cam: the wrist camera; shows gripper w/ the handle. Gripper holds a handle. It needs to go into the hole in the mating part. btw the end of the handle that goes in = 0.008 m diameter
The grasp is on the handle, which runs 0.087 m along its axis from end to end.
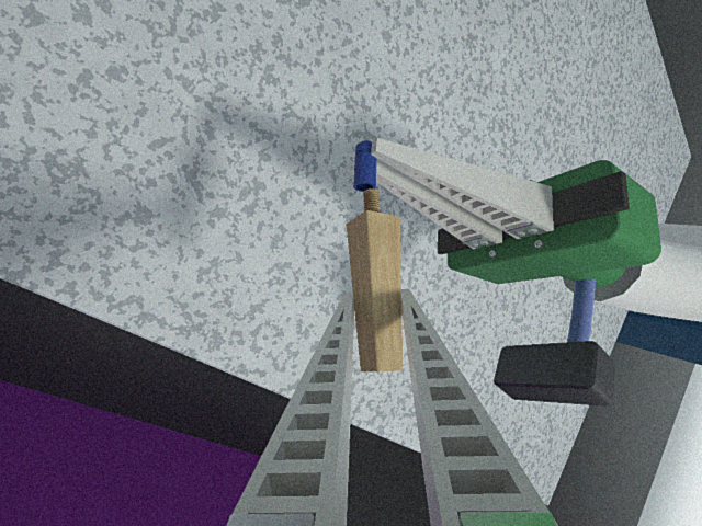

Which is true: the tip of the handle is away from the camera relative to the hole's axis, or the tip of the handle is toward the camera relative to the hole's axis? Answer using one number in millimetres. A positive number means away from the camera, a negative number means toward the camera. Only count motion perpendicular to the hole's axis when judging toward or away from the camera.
0.6

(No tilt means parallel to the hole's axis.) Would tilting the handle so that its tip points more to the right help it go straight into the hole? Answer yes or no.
yes

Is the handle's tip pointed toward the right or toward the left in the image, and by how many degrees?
Toward the left, 5.3°

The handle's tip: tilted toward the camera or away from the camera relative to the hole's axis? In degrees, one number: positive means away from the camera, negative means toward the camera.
1.4

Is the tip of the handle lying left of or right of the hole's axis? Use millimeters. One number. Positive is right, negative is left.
3.3

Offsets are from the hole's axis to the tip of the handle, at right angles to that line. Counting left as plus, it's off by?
-3.3 mm

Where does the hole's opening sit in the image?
(364, 187)

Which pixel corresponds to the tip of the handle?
(370, 192)

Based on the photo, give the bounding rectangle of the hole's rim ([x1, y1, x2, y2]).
[356, 183, 373, 190]

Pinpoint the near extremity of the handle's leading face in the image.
(371, 188)

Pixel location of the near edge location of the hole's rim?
(364, 183)

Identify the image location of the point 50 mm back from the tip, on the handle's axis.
(376, 289)

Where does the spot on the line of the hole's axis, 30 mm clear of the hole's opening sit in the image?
(361, 244)

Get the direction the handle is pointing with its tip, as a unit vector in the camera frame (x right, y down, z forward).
[-0.04, -0.97, 0.25]

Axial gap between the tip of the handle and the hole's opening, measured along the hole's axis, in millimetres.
2.3 mm

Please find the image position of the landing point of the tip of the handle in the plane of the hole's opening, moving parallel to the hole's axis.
(371, 188)

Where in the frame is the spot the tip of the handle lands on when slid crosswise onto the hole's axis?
(364, 191)
